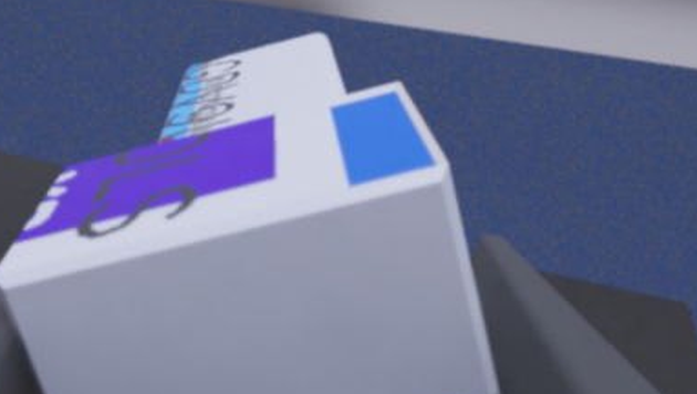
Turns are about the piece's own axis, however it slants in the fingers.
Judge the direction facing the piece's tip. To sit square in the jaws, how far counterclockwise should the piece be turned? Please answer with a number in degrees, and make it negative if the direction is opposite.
15

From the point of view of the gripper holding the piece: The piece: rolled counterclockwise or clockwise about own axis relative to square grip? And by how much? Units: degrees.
Counterclockwise, 15°
